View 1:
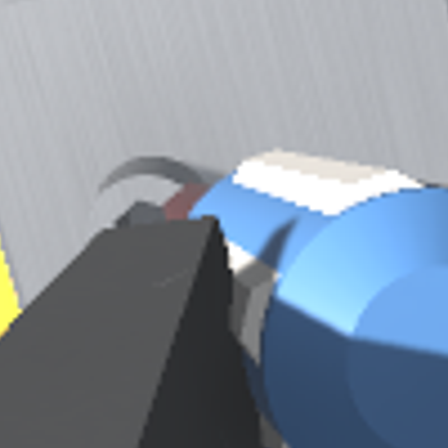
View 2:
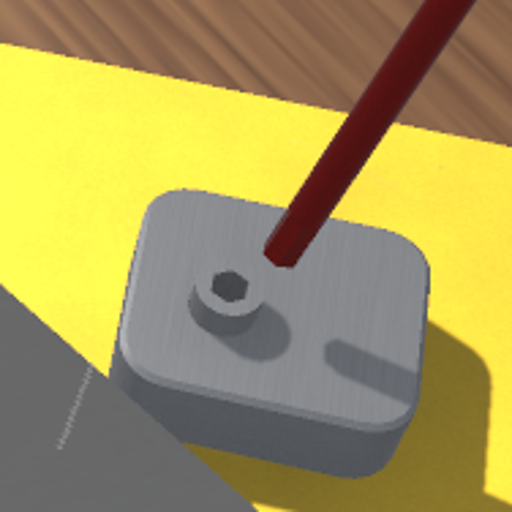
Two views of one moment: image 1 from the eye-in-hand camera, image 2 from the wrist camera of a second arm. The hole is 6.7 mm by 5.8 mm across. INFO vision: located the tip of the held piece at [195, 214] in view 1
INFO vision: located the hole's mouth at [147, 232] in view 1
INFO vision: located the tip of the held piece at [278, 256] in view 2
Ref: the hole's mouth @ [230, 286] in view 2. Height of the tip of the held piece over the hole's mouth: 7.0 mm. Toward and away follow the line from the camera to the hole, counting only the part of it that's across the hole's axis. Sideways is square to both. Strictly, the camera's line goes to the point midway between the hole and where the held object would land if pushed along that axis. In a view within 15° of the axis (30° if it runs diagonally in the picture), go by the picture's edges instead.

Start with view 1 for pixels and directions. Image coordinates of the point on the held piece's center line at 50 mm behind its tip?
[238, 240]
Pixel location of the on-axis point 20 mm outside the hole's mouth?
[120, 302]
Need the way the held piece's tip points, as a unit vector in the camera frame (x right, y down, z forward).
[-0.25, -0.05, 0.97]
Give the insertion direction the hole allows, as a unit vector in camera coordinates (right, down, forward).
[-0.07, -0.32, 0.94]
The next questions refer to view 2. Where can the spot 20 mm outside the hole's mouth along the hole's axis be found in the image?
[254, 214]
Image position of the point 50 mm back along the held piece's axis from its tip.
[434, 23]
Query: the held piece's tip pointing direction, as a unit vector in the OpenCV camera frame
[-0.29, 0.67, 0.68]
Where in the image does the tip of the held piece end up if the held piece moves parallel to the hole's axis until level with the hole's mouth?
[269, 281]
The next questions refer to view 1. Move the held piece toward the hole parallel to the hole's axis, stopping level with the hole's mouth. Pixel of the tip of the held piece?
[202, 192]
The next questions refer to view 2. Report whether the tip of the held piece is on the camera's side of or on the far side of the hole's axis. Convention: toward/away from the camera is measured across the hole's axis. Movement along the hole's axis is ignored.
Far side
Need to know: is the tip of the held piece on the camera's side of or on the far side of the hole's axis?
Far side
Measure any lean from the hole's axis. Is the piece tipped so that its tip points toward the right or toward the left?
Its tip points toward the left.
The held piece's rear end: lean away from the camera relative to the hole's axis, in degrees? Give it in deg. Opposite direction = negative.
15
